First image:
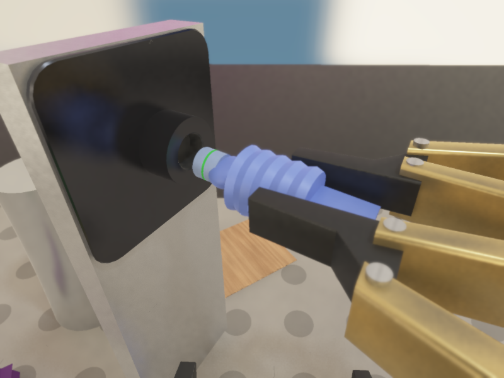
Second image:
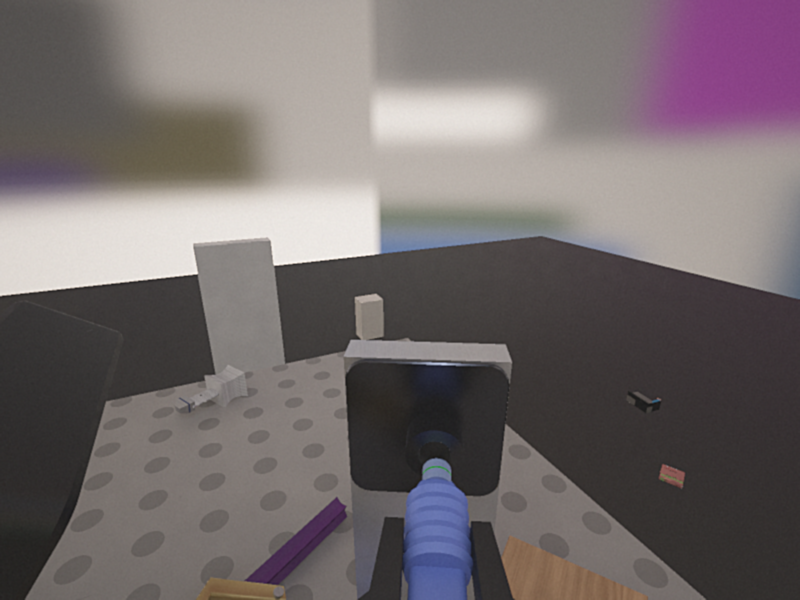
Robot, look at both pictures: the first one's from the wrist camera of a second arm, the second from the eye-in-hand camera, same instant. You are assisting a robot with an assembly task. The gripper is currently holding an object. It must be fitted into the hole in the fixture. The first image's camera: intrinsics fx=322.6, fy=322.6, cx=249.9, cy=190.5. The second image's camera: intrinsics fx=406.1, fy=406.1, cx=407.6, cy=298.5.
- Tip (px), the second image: (436, 468)
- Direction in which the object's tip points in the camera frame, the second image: [0.06, -0.40, 0.92]
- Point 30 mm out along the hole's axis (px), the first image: (267, 176)
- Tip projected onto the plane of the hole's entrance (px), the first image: (194, 158)
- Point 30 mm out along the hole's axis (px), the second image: (434, 518)
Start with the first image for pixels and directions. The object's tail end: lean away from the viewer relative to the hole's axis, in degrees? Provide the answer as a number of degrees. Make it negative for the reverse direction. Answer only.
2
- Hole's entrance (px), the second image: (434, 455)
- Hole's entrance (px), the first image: (191, 151)
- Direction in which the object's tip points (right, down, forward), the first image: [-0.85, -0.35, 0.39]
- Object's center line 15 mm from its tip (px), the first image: (238, 176)
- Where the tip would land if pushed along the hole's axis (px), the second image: (436, 462)
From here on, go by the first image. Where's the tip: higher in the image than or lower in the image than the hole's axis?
Lower
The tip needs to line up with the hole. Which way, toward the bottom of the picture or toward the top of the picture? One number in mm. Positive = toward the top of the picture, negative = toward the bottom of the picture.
2
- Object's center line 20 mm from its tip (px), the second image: (436, 513)
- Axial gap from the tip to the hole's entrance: 4 mm
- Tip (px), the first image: (202, 161)
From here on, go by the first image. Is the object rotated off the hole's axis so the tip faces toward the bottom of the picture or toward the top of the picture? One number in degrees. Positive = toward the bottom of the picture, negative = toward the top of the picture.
-3
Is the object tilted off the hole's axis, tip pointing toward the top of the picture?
Yes
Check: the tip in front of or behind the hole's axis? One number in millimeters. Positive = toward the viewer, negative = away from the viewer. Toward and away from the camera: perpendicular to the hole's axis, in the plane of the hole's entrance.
-3
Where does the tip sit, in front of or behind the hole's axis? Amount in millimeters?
3 mm behind
